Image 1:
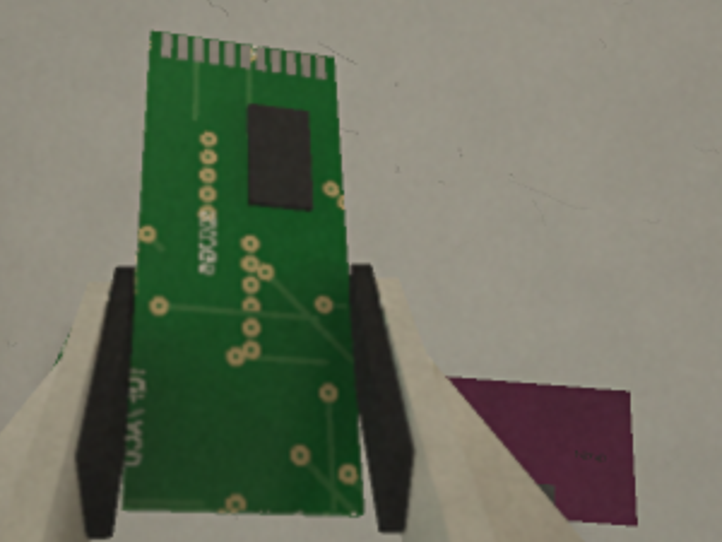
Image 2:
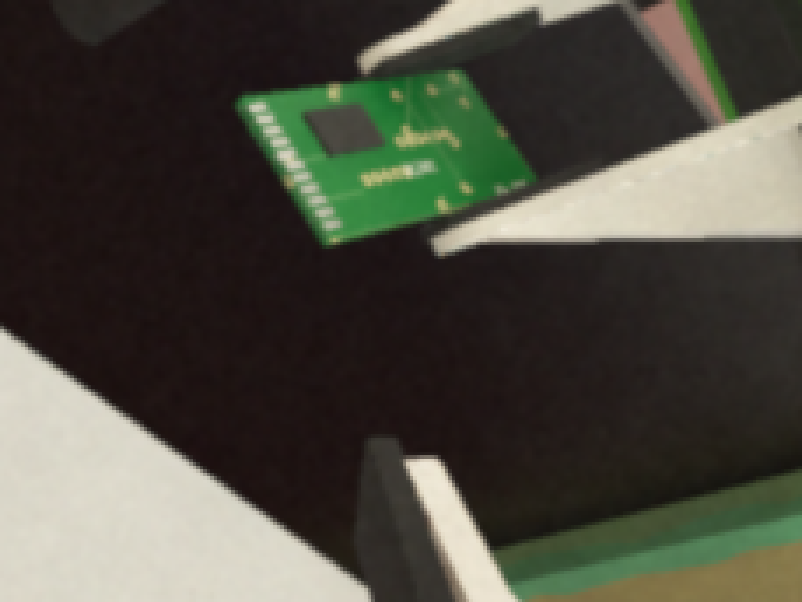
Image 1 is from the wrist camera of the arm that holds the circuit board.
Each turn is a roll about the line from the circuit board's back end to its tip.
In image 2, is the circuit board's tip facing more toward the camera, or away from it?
Toward
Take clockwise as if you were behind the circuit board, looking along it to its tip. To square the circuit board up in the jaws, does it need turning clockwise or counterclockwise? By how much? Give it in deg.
Counterclockwise, 13.0 degrees
